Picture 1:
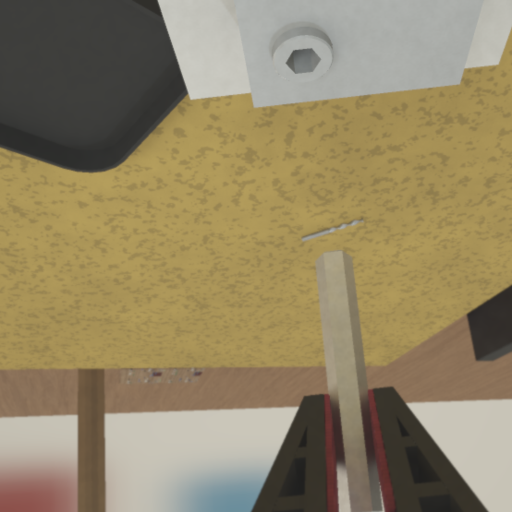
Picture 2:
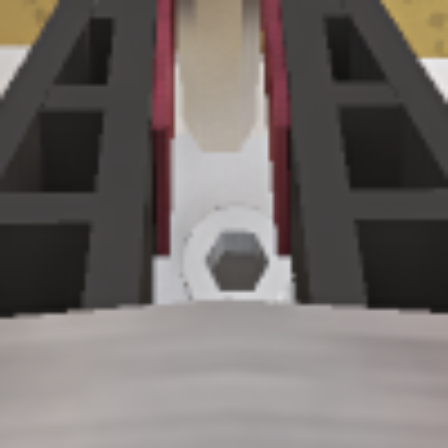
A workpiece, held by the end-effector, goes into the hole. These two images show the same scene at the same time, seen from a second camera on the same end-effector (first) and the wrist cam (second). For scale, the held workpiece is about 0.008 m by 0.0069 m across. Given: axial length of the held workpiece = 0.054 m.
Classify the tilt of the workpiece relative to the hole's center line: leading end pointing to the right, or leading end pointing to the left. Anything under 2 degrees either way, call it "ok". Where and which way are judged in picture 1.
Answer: ok

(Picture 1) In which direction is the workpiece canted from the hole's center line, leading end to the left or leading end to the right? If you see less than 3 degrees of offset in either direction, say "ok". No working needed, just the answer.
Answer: ok

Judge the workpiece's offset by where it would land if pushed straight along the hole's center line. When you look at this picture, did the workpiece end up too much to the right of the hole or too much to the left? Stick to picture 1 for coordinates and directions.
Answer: right

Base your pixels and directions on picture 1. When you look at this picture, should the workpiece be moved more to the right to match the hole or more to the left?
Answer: left

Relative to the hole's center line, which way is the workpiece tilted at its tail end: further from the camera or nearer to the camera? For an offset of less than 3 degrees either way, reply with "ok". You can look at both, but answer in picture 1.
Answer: ok

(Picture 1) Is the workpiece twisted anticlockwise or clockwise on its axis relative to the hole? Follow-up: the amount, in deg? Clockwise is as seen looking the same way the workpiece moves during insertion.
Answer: Anticlockwise, 3 degrees
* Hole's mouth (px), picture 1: (303, 61)
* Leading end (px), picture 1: (333, 257)
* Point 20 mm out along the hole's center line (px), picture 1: (312, 130)
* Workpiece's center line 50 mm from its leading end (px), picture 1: (359, 492)
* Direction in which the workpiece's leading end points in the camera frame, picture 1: [-0.09, -0.95, 0.29]
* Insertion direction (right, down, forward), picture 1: [-0.11, -0.95, 0.29]
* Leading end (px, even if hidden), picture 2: (220, 121)
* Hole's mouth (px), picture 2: (237, 261)
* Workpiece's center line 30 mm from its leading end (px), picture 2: (218, 10)
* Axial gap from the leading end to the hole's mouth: 52.5 mm
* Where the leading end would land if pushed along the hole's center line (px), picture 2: (230, 261)
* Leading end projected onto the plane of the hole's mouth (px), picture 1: (307, 60)

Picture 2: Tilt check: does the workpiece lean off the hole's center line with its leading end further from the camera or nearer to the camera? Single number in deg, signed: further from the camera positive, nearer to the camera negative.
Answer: 0

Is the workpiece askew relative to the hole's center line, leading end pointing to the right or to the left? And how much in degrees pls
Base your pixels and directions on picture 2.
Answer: Left, 1 degree
